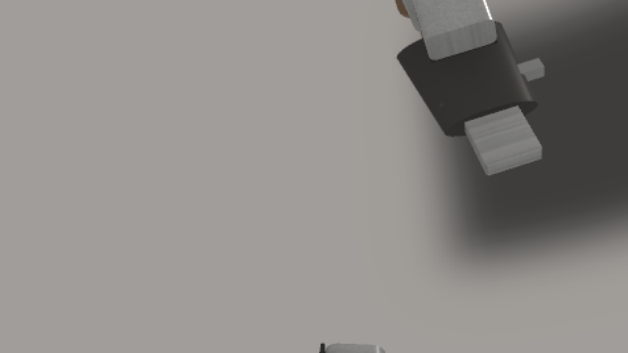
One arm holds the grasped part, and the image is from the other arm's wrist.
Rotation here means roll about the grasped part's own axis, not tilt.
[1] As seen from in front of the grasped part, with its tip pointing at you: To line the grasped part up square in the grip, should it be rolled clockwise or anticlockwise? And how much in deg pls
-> 7 degrees anticlockwise
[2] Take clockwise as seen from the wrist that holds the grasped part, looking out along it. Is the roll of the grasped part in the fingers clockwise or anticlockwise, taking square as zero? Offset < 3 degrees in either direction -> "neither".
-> anticlockwise
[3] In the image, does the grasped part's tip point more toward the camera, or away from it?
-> toward
